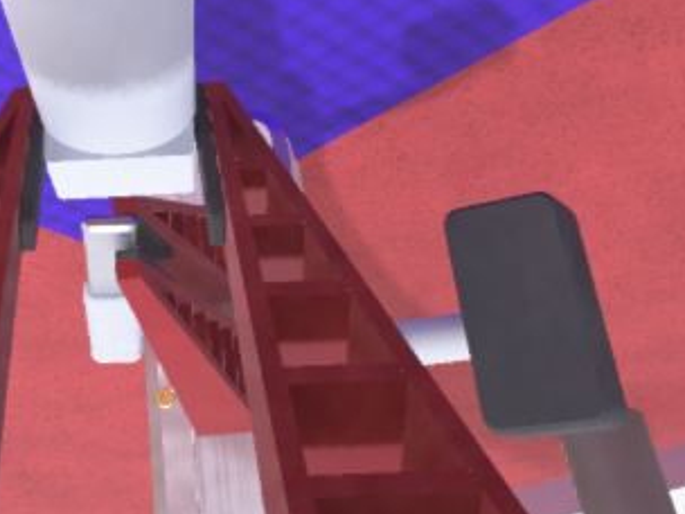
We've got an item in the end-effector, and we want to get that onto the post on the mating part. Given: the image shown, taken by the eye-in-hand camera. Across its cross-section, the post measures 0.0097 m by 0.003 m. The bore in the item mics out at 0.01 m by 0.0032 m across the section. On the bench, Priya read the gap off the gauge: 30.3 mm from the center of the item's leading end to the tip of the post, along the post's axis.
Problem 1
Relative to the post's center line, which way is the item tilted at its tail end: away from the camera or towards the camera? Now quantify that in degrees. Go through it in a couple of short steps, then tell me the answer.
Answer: If it were straight, the item would be seen about 24° from end-on
It's seen about 21° from end-on
Its tail end leans 24 - 21 = 3° towards the camera, so its leading end points away from the camera
So: Towards, 3°
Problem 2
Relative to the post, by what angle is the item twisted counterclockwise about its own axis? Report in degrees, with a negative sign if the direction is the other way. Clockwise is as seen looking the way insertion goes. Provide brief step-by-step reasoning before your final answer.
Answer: Across its leading end, its midline runs from (57, 154) to (193, 147)
Matched to the post, that would run from (57, 154) to (193, 147)
So it's rolled about 0°
So: 0
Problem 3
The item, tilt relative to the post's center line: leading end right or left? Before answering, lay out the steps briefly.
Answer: Leading end at (125, 151)
30 mm back along its center line: (110, 68)
If it were straight, that would be at (122, 54)
The difference has a component of 12.5 px left
At about 7.68 px/mm, that's 12.5 / 7.68 = 1.6 mm
Its tail end leans asin(1.6 / 30) = 3° that way, so its leading end points right
So: Right
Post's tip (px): (108, 222)
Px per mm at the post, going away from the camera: 5.5
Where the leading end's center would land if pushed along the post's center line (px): (127, 223)
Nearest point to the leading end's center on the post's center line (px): (104, 149)
